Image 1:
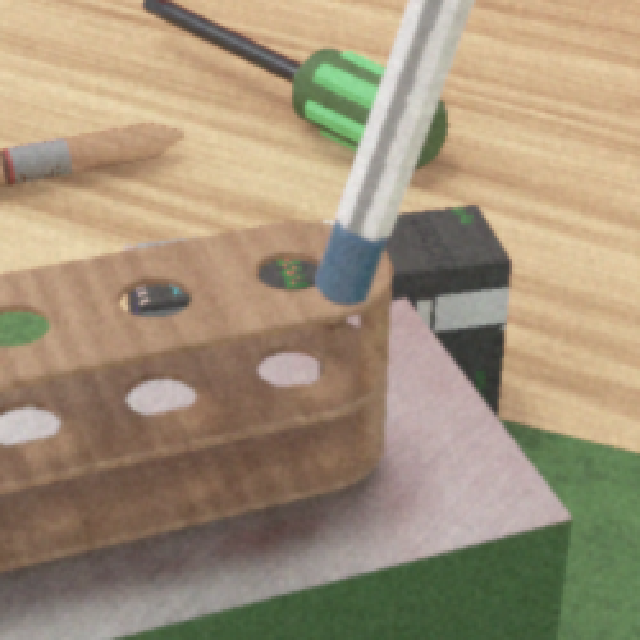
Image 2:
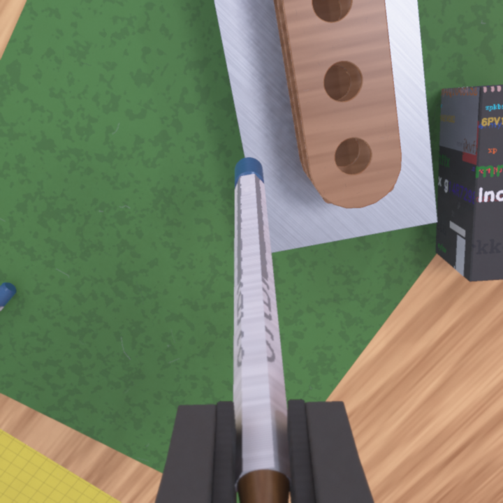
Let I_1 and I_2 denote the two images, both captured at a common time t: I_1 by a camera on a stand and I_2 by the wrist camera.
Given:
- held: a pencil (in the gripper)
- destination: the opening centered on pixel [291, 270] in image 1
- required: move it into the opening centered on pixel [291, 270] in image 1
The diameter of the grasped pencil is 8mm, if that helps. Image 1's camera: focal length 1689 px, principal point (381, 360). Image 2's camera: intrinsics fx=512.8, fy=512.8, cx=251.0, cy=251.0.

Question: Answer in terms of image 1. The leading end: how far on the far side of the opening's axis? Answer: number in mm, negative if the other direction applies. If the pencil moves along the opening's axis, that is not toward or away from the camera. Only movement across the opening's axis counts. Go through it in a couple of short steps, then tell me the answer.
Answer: Image 1: leading end at (339, 294), opening at (291, 270)
Image 2: leading end at (248, 168), opening at (353, 156)
Let g be the gap along the axis, d the offset away from image 1's camera, and s the offset to the right in image 1
s ≈ 7.4 mm
In image 1 it looks -3.4 mm out along the axis: 0.84 g + 0.54 d - 0.01 s = -3.4
In image 2 it looks -23.4 mm out along the axis: 0.22 g + 0.92 d + 0.33 s = -23.4
Solving: g = 16.7 mm, d = -32.1 mm
So: -32.1

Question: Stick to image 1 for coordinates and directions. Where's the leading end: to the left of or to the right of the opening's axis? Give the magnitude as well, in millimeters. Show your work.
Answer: Leading end at (339, 294), opening at (291, 270)
Gap along the axis ≈ 16.8 mm
Pushed straight in, it lands at (337, 388)
Its miss has a component of 47.3 px right
Scale that way ≈ 6.4 px/mm
Offset = 47.3 / 6.4 = 7.4 mm
So: 7.4 mm right

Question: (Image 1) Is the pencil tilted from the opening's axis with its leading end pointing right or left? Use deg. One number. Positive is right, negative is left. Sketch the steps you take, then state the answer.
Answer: Leading end at (339, 294)
30 mm back along its center line: (404, 107)
If it were straight, that would be at (343, 105)
The difference has a component of 61.9 px right
At about 7.49 px/mm, that's 61.9 / 7.49 = 8.3 mm
Its tail end leans asin(8.3 / 30) = 16° that way, so its leading end points left
So: -16

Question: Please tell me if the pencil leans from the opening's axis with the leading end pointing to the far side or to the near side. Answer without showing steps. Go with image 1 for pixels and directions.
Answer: near side
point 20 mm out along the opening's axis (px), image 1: (291, 163)
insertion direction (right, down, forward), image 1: [-0.03, 0.81, 0.59]
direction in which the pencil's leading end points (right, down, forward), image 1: [-0.30, 0.82, 0.49]
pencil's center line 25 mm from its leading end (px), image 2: (250, 211)
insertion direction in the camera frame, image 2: [0.00, -0.29, 0.96]
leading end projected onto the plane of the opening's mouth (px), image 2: (249, 161)

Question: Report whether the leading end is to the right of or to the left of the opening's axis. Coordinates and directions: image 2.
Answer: left
